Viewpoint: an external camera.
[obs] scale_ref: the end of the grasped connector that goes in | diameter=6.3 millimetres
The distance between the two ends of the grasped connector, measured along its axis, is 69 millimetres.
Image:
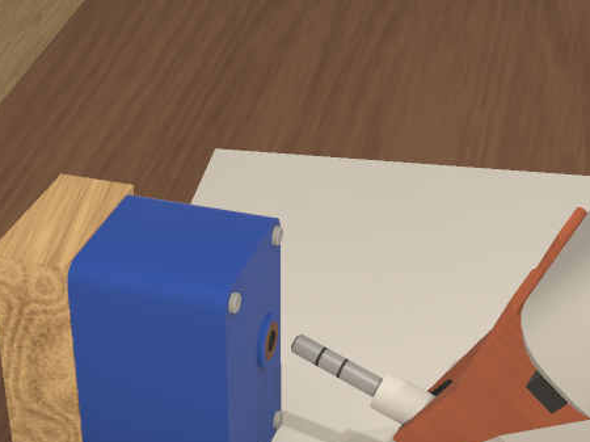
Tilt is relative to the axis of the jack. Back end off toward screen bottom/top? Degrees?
Toward screen bottom, 18°

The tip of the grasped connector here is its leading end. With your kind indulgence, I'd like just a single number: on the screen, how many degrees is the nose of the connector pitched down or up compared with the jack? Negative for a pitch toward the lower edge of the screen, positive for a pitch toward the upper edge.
+18°

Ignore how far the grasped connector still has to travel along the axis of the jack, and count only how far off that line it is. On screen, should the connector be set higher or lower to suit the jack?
lower
